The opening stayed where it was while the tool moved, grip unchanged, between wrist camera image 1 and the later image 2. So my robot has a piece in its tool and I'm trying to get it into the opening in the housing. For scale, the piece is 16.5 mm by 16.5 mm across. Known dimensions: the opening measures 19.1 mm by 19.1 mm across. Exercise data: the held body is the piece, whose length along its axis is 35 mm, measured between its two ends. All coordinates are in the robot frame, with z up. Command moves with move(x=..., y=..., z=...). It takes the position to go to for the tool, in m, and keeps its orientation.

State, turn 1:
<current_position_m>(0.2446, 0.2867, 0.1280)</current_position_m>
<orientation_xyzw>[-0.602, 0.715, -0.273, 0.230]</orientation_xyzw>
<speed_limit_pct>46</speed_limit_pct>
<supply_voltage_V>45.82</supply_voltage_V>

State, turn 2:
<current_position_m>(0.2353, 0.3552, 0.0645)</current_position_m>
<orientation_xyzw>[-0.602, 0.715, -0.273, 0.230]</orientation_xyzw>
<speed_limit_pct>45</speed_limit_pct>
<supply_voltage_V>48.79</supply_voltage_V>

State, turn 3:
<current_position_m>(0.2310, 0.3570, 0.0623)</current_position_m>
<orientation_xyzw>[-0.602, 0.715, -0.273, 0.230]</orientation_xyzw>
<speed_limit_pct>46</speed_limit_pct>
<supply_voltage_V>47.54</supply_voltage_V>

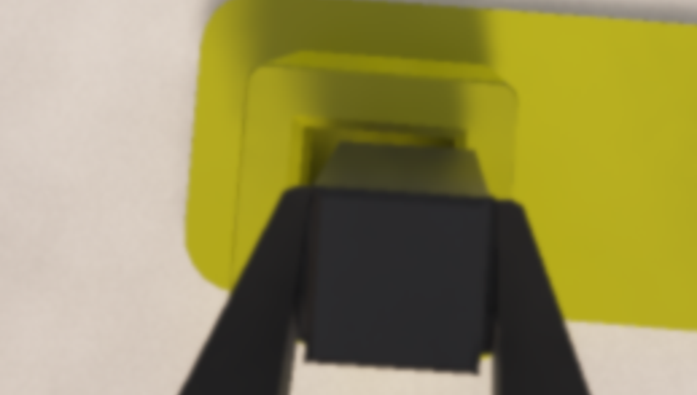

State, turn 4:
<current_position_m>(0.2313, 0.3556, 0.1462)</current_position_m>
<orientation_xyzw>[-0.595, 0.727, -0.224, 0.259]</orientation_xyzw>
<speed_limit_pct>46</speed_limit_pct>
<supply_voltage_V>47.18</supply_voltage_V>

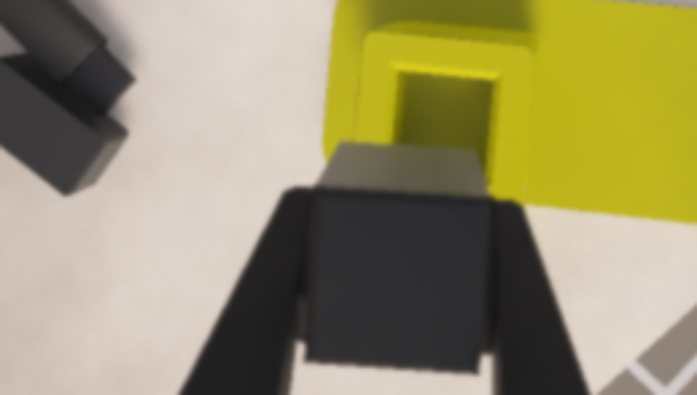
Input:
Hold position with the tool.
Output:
move(x=0.2313, y=0.3556, z=0.1462)

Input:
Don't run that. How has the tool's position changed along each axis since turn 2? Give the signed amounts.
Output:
(-0.0040, 0.0004, 0.0817)

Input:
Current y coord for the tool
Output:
0.3556 m
